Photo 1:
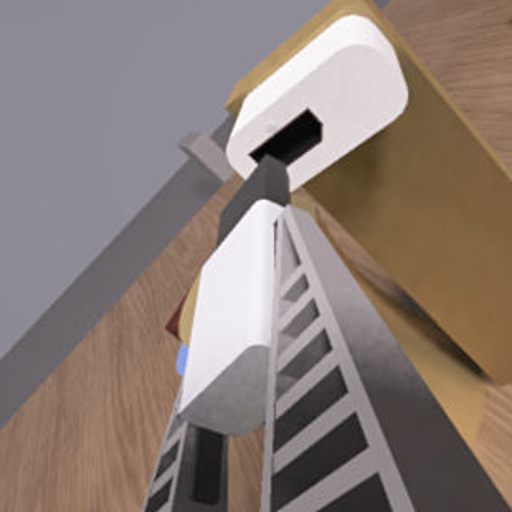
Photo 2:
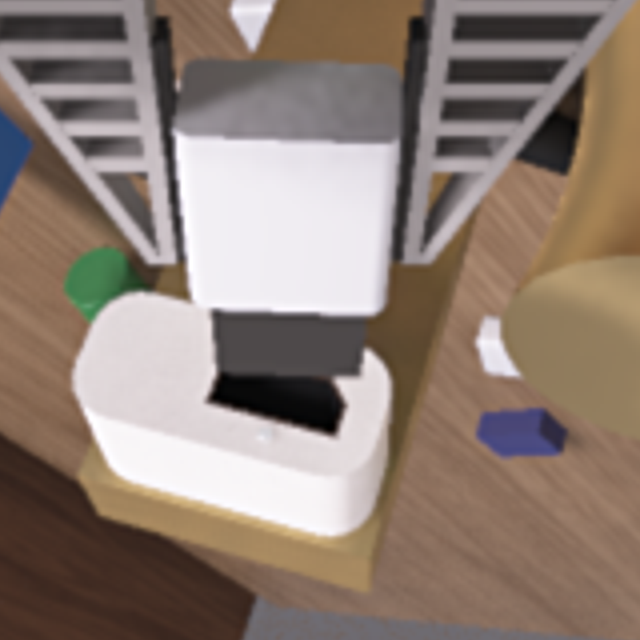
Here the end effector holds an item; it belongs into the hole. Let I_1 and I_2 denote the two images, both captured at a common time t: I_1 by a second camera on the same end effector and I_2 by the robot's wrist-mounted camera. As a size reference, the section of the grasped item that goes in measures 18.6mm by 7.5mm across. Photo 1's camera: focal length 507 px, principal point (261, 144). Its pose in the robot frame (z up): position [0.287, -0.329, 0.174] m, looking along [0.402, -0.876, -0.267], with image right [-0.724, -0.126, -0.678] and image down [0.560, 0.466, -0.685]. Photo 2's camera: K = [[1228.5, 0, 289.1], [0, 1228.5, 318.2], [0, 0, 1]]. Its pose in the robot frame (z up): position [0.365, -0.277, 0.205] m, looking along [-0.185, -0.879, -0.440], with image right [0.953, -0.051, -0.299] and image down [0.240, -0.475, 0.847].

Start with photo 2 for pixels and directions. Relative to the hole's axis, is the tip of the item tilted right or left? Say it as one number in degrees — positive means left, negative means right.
3.7

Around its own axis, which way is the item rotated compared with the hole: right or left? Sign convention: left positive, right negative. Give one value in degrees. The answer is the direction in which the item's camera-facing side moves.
-14.6

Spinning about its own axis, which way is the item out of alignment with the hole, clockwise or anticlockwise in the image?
It's out anticlockwise.

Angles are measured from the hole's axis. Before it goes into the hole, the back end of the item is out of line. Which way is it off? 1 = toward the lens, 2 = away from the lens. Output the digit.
2

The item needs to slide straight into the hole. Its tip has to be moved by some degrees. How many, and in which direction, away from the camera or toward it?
7.6 degrees, away from the camera.

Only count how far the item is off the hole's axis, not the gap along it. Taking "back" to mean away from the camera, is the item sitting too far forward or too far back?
too far forward

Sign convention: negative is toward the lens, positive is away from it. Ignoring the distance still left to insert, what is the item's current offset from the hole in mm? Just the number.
-4.4

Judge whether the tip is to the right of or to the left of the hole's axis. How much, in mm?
2.2 mm right
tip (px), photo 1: (257, 191)
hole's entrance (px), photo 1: (289, 144)
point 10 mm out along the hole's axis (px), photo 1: (285, 164)
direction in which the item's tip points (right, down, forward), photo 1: [0.03, -0.56, 0.83]
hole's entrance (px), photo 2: (279, 393)
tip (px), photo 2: (290, 352)
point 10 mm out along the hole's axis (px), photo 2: (275, 363)
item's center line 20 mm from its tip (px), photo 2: (289, 253)
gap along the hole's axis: 21.4 mm
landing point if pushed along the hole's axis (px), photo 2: (297, 419)
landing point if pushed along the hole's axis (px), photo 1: (269, 144)

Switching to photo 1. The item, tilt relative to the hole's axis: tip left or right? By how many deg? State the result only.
6.5 degrees left

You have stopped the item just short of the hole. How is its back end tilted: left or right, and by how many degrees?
Right, 6.5°
